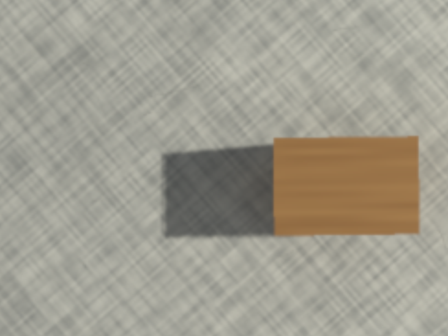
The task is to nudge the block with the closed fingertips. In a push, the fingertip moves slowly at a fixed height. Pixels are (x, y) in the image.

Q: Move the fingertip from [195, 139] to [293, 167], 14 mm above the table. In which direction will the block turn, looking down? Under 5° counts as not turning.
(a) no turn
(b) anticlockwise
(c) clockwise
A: a
